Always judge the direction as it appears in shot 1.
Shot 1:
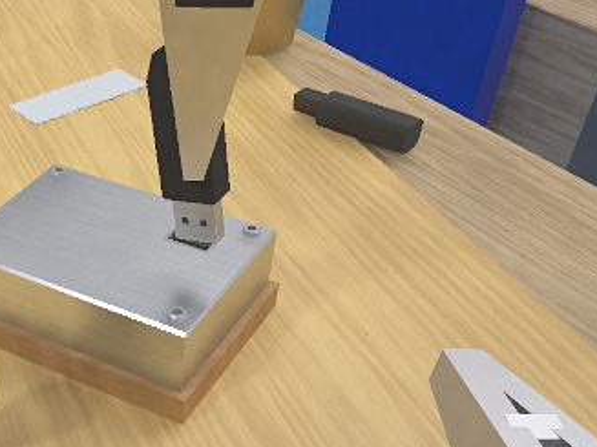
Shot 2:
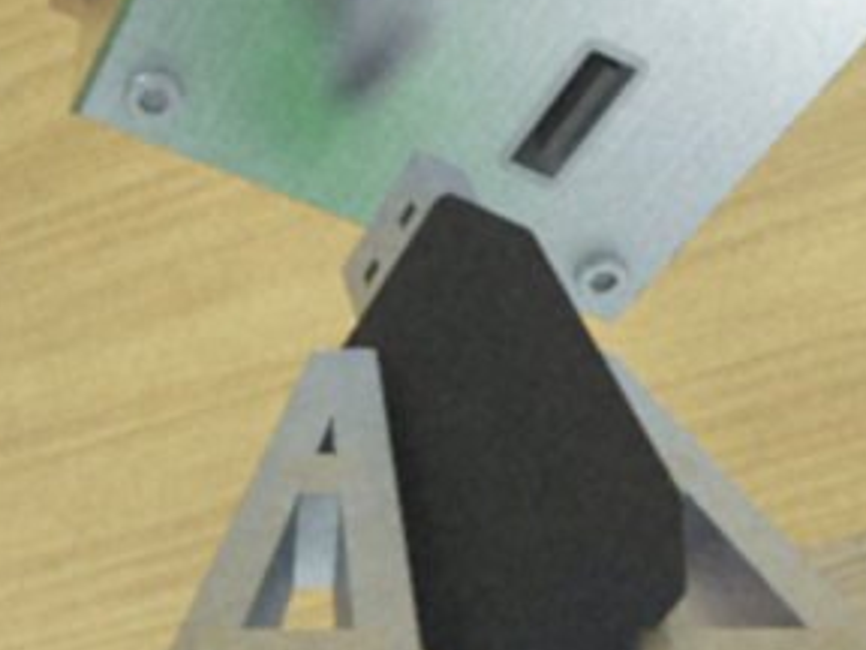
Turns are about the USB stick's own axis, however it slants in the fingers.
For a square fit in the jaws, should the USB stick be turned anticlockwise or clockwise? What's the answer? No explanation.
anticlockwise
